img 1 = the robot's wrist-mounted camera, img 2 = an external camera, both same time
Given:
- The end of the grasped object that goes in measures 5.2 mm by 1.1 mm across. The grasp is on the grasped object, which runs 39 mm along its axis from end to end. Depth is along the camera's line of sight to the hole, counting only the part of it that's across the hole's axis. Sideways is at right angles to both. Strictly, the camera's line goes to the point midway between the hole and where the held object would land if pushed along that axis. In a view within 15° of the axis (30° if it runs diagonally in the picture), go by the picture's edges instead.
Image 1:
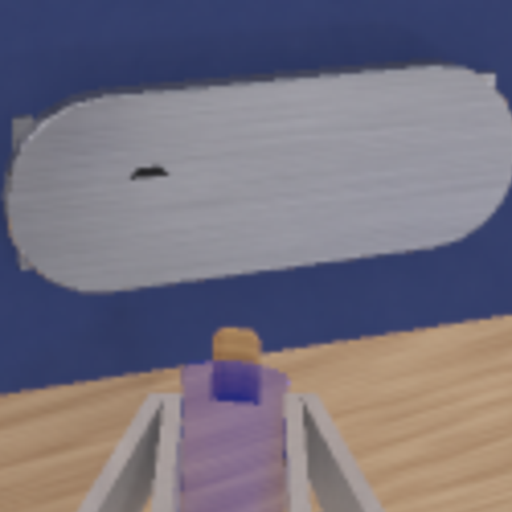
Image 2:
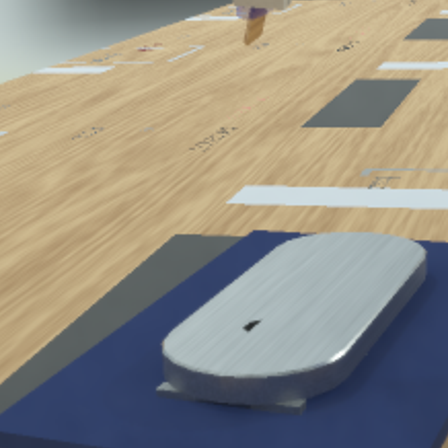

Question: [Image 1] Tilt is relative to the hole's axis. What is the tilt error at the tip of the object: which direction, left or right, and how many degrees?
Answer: Right, 23.2°

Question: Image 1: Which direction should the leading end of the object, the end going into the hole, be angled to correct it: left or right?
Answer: left

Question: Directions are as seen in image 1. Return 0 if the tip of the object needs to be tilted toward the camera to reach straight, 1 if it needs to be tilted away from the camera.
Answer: 1

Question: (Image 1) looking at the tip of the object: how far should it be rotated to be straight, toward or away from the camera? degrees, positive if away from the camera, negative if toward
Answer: +11.5°

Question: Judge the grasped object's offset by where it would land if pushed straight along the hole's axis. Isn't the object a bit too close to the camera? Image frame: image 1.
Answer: No

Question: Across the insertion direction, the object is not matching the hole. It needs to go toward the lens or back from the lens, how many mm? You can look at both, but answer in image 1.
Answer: Toward the lens, 1.9 mm.

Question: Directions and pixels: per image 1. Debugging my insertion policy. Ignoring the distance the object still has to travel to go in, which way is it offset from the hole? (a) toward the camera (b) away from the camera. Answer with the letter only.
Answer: b
